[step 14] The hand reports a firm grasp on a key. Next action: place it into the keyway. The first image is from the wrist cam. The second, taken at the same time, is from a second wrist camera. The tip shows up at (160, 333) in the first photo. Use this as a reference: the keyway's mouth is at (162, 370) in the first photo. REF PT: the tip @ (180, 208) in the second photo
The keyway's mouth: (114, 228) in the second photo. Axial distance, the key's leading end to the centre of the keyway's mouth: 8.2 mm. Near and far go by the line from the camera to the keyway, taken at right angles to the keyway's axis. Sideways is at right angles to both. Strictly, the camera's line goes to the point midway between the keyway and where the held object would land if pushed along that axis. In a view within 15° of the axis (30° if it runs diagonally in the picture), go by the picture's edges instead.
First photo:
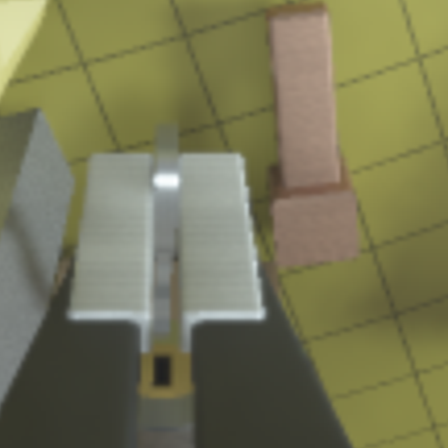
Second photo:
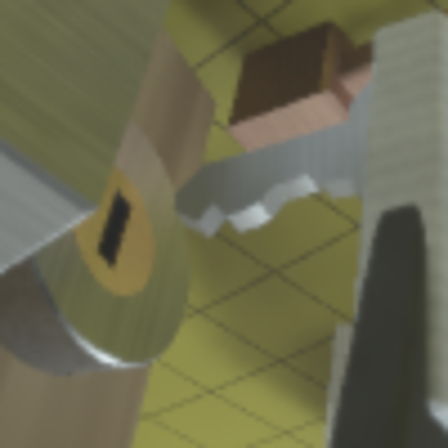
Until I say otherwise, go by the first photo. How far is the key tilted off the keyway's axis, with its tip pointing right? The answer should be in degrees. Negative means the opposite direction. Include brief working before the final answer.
Tip at (160, 333)
30 mm back along its center line: (166, 179)
If it were straight, that would be at (160, 187)
The difference has a component of 5.5 px right
At about 6.6 px/mm, that's 5.5 / 6.6 = 0.8 mm
Its rear end leans asin(0.8 / 30) = 2° that way, so its tip points left
Answer: -2
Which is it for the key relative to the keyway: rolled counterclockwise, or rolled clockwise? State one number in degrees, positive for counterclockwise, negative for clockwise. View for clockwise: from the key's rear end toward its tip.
1
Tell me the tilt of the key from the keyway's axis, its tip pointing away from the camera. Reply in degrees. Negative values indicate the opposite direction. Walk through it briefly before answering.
If it were straight, the key would be seen about 50° from end-on
It's seen about 55° from end-on
Its rear end leans 55 - 50 = 5° away from the camera, so its tip points towards the camera
Answer: -5
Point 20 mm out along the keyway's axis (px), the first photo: (162, 282)
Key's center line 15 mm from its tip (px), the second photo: (315, 170)
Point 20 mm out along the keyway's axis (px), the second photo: (284, 191)
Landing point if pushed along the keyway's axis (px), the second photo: (114, 222)
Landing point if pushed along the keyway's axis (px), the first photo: (161, 368)
